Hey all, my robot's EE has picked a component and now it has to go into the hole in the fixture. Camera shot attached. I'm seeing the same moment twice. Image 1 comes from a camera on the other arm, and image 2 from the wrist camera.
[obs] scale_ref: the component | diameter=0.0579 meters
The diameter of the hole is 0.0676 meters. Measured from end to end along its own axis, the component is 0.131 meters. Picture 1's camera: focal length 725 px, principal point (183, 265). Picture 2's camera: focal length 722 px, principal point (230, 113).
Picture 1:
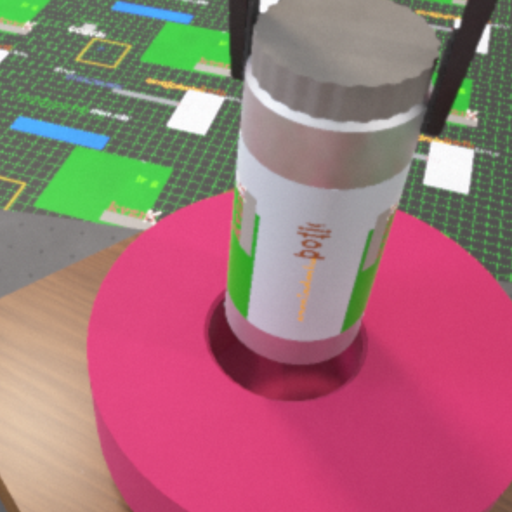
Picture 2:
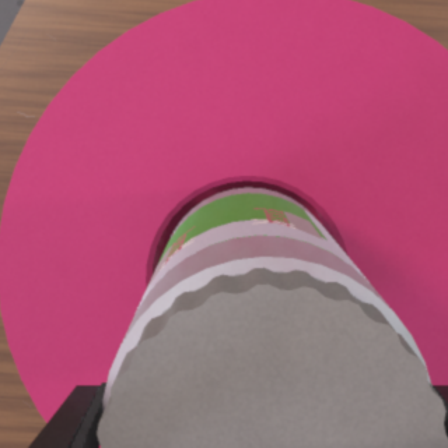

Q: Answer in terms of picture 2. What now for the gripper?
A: Move the component 4 mm down in the image. Then guide it straight in.
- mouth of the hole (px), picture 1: (285, 332)
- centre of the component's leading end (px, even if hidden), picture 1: (291, 311)
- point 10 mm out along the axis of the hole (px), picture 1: (288, 318)
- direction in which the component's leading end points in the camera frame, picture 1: [-0.01, 0.68, 0.74]
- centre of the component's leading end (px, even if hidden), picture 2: (249, 273)
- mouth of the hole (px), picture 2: (248, 277)
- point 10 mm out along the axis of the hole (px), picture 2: (248, 284)
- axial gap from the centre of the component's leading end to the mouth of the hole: 10 mm
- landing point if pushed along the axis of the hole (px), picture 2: (248, 266)
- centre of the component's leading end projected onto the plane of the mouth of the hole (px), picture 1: (289, 326)

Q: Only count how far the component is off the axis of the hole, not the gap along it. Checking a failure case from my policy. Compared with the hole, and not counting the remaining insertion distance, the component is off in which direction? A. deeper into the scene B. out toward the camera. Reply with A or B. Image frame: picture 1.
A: A

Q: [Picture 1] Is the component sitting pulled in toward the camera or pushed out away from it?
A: Pushed out away from the camera, 4 mm.
